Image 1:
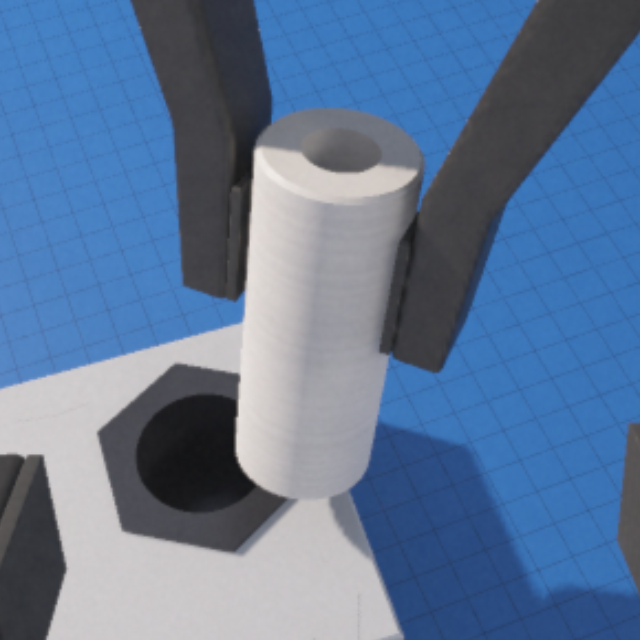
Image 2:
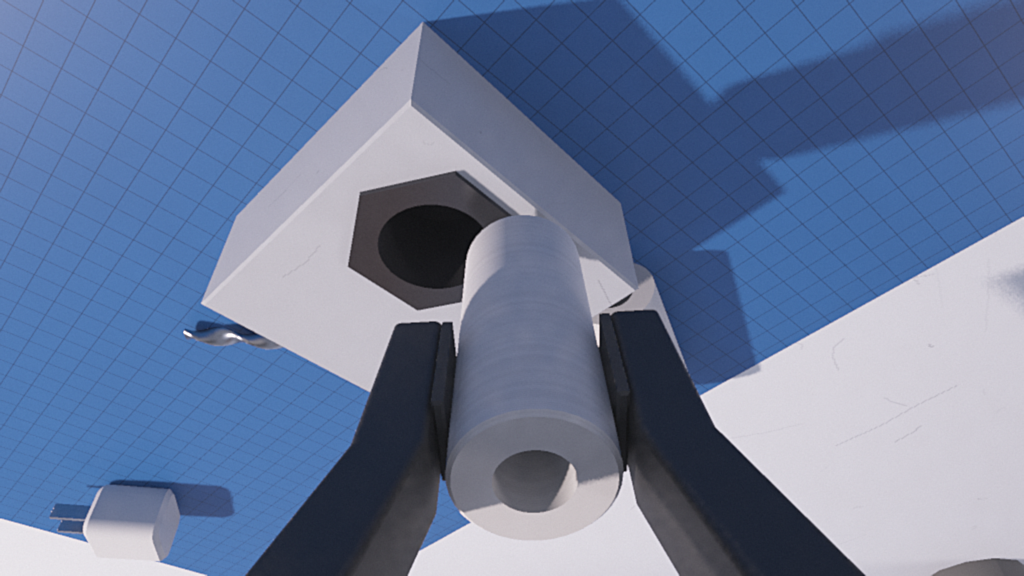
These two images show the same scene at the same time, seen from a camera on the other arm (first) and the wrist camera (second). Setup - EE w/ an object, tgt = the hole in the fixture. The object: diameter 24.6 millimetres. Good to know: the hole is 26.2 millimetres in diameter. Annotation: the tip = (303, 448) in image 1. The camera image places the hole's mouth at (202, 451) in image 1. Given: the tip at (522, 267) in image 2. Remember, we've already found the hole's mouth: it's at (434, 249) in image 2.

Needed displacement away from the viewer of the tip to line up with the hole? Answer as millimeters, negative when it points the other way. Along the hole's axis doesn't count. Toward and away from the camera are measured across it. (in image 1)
8.1

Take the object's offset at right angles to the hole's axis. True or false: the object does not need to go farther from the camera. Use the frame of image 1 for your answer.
False

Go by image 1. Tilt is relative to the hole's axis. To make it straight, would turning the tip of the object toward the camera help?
No

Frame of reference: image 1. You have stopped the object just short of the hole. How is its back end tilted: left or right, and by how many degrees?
Right, 8°

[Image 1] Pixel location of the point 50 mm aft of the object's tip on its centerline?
(331, 226)

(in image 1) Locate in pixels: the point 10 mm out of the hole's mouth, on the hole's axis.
(197, 426)

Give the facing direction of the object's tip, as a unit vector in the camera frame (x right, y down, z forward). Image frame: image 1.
[-0.09, 0.71, 0.70]

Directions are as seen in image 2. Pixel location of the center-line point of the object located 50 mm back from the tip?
(531, 418)

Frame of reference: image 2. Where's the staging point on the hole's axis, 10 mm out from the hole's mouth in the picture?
(432, 279)

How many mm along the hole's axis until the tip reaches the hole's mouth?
10.9 mm

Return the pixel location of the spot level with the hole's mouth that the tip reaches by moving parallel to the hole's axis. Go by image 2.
(521, 234)

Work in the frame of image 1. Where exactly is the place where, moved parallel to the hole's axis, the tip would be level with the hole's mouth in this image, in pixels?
(304, 474)
